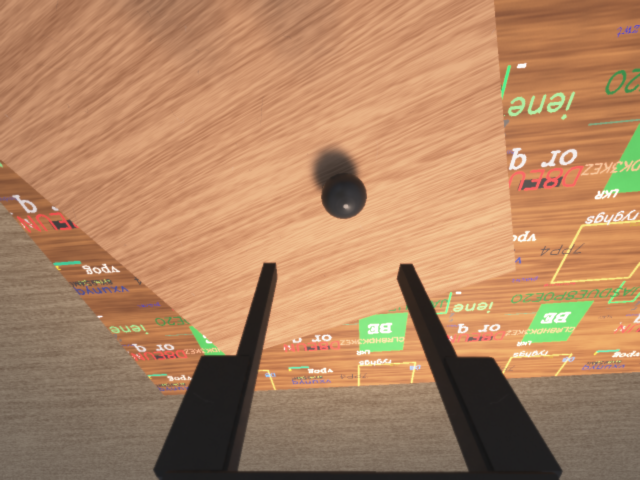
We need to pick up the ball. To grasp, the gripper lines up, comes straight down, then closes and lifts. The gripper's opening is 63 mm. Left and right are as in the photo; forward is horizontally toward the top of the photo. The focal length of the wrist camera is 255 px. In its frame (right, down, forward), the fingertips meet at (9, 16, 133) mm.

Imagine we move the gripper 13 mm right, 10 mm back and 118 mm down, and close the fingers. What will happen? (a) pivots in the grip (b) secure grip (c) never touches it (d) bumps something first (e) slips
b

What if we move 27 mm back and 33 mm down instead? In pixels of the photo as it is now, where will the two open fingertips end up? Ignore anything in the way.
(287, 269) and (379, 270)

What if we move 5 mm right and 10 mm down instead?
(287, 258) and (401, 259)

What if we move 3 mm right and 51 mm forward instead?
(273, 173) and (425, 175)

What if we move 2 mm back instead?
(277, 272) and (397, 273)

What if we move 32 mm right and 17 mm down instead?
(336, 250) and (445, 251)

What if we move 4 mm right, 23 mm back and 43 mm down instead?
(294, 255) and (383, 256)

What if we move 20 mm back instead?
(280, 297) and (391, 298)

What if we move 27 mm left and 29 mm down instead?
(239, 239) and (341, 240)
